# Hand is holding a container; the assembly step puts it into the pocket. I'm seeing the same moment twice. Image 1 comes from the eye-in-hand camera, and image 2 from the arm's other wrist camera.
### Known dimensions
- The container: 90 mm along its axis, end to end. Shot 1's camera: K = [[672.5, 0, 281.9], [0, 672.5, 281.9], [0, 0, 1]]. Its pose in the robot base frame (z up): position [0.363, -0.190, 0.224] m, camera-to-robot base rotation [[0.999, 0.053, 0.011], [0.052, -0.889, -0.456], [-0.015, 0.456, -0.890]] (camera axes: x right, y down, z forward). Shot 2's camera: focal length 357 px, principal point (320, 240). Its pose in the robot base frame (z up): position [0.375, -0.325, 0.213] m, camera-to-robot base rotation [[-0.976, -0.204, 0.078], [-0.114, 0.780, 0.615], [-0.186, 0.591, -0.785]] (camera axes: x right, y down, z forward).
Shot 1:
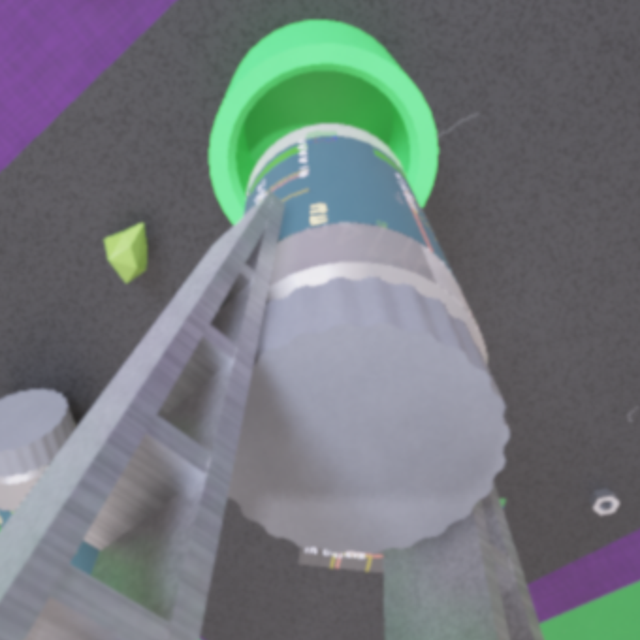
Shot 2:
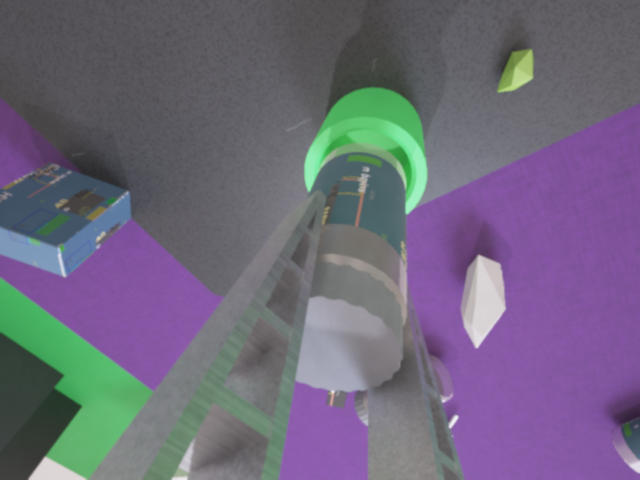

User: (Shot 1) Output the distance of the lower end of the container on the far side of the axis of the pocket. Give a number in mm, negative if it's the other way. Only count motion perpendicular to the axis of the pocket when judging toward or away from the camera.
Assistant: +5.3

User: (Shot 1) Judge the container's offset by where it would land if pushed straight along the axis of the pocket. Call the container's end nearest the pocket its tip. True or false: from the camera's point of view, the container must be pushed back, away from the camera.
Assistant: False
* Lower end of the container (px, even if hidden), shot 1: (327, 202)
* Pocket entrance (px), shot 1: (323, 162)
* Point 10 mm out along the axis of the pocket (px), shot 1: (324, 174)
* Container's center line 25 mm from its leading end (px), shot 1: (332, 243)
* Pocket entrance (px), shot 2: (363, 177)
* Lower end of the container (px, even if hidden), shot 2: (360, 183)
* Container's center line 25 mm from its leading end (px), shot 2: (354, 212)
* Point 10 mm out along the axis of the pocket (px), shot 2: (361, 187)
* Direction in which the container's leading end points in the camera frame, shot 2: [0.19, -0.59, 0.78]
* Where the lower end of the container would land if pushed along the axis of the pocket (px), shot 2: (364, 168)
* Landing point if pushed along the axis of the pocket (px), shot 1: (324, 181)
